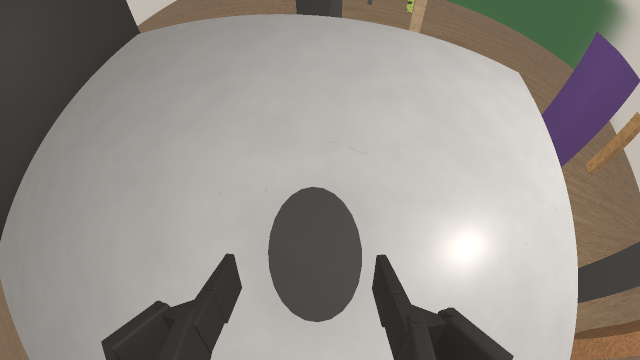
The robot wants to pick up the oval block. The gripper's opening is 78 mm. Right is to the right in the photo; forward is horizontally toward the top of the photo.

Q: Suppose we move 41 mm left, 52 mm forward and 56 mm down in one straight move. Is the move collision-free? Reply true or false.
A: false
